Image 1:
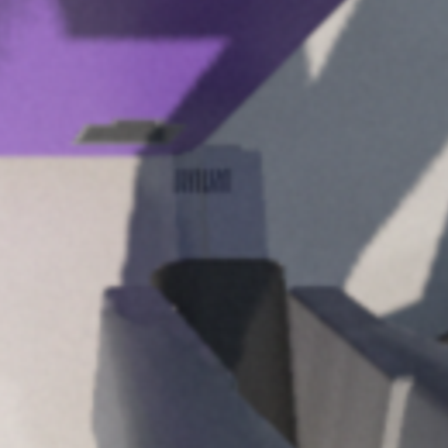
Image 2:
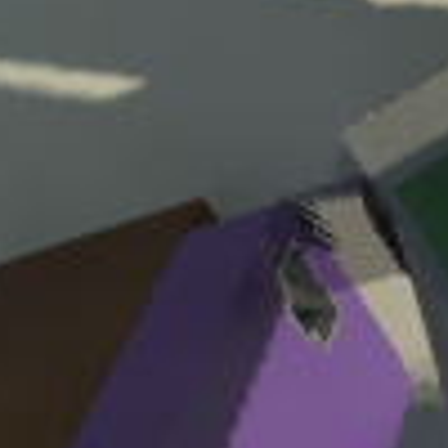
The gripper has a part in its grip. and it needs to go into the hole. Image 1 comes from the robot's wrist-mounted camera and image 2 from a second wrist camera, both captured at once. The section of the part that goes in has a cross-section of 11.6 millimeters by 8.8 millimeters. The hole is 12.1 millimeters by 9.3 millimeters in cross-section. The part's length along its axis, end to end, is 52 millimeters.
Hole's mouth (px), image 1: (127, 134)
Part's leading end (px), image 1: (208, 157)
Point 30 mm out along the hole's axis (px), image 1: (138, 351)
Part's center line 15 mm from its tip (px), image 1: (215, 267)
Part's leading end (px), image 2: (293, 248)
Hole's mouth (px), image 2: (309, 295)
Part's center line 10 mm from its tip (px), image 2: (360, 229)
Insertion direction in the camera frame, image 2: [-0.72, 0.30, 0.63]
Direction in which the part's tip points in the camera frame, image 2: [-0.72, 0.30, 0.63]
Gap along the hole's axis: 4.4 mm
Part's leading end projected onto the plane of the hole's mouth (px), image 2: (266, 256)
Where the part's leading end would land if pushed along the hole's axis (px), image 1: (206, 126)

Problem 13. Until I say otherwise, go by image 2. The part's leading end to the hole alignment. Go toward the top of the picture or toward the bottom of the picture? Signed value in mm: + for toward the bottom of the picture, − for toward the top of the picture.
6.5

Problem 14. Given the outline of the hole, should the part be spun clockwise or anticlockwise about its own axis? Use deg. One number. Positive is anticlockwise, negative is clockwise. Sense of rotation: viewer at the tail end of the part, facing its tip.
0

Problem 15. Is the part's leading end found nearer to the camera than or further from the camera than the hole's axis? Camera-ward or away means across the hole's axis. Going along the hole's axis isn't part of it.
Nearer

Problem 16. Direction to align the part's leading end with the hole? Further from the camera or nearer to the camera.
Further
